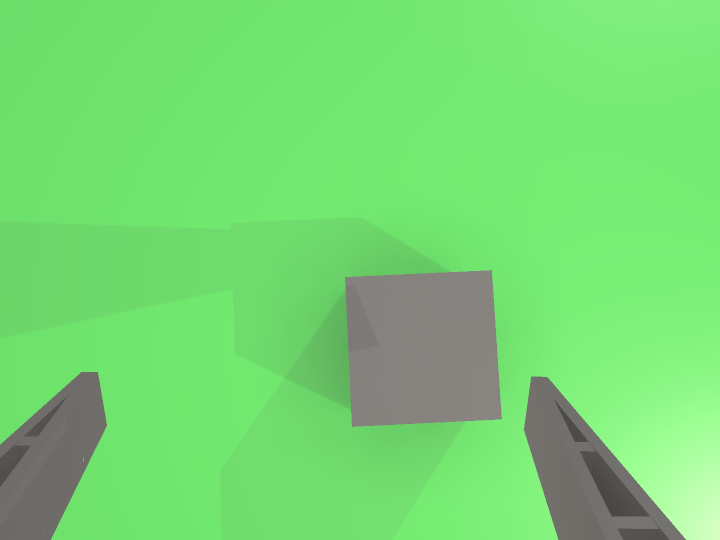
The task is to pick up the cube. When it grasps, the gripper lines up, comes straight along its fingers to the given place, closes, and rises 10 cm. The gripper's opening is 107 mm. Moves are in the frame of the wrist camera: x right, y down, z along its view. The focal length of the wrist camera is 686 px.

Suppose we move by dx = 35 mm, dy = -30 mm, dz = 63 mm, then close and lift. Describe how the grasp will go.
It's held firmly, and lifts cleanly.

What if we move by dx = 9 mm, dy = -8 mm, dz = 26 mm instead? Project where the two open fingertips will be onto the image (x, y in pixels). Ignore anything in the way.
(166, 354) and (535, 358)

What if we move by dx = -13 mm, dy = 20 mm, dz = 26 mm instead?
(89, 452) and (459, 456)
